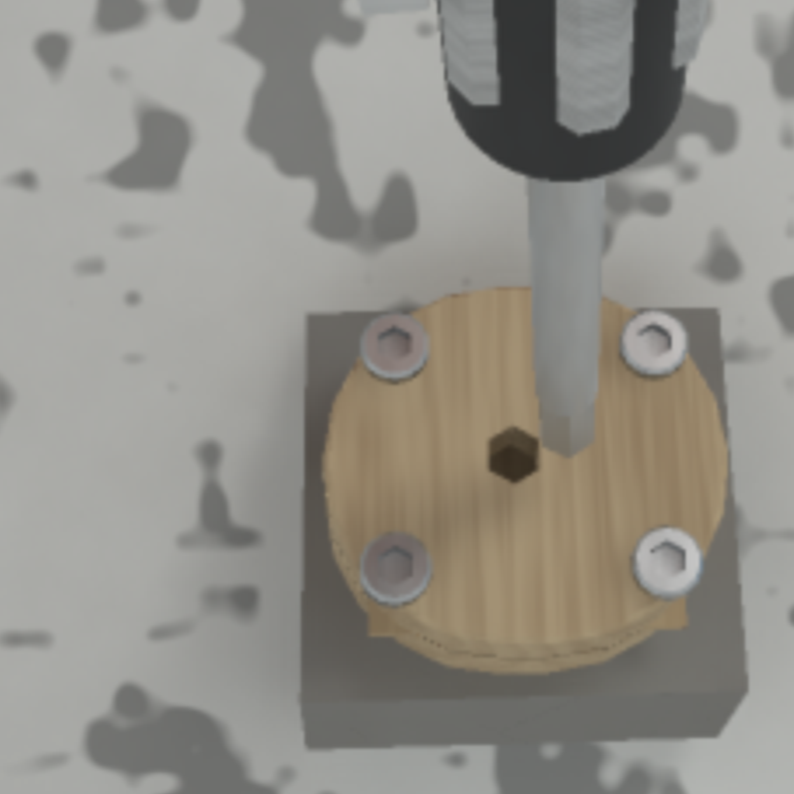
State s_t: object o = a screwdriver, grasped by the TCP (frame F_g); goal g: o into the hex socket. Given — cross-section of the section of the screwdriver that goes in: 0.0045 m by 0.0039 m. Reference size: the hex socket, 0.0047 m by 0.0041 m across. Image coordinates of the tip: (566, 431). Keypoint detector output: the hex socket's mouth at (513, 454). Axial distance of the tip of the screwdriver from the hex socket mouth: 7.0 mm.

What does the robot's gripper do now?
Swing the screwdriver's back end 4 degrees right, pivoting on its tip. Roll it 3 degrees clockwise, as seen from its back end. Move the screwdriver 0.0036 m left. Then guide it straight in.
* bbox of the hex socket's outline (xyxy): [487, 426, 540, 482]
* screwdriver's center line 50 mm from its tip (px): (565, 146)
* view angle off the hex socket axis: 18 degrees
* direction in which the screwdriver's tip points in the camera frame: [-0.01, 0.49, 0.87]
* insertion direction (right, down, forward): [-0.08, 0.49, 0.87]
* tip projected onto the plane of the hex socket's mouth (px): (559, 460)
